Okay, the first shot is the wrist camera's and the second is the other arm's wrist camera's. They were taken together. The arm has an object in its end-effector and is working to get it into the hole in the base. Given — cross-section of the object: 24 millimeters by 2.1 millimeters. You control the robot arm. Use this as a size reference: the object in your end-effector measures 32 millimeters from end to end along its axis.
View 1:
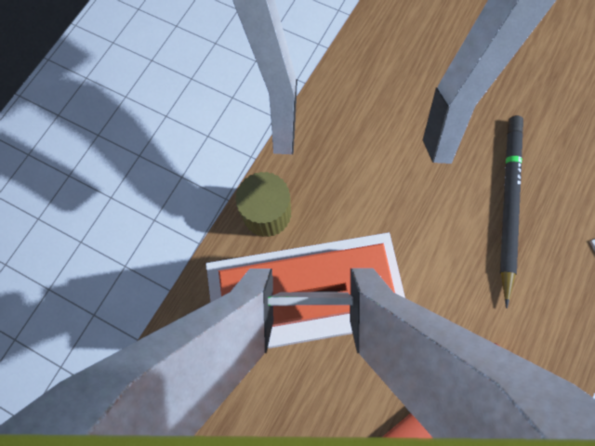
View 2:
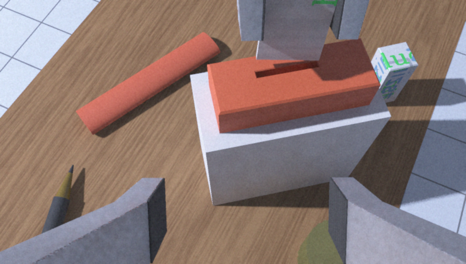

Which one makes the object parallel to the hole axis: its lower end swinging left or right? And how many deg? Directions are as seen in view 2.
1° right

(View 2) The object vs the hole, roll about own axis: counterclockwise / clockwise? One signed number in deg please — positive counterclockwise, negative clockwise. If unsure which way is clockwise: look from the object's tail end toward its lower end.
-10

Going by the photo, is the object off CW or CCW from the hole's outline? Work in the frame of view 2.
It's off 10° CW.

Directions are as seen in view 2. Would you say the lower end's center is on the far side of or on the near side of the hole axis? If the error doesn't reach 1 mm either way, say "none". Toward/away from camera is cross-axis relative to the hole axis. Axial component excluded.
far side

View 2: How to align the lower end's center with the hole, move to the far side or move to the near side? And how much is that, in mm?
2 mm to the near side

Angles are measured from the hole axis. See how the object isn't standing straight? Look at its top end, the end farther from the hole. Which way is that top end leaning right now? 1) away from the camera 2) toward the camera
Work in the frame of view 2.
1

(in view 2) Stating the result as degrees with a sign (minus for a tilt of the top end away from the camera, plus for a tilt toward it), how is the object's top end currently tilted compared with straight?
-10°
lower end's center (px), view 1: [314, 295]
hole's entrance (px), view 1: [312, 292]
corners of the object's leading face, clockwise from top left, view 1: [280, 292], [347, 292], [347, 298], [280, 298]
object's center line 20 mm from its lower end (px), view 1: [311, 298]
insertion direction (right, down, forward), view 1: [0.01, 0.28, 0.96]
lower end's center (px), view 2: [287, 58]
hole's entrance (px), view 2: [287, 69]
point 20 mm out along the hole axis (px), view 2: [293, 36]
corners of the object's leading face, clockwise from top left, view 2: [255, 56], [317, 56], [318, 60], [256, 60]
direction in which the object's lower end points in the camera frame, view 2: [-0.06, 0.58, 0.81]
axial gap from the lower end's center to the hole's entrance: 5 mm
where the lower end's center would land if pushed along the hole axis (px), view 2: [286, 65]
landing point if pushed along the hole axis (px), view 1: [313, 296]

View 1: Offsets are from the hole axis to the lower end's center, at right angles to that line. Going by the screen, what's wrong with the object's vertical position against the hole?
It's low

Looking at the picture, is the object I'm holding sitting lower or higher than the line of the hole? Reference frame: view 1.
lower

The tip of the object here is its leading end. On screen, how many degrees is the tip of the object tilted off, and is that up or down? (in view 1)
10°, up

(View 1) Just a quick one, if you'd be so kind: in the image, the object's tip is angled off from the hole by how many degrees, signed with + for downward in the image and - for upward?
-10°
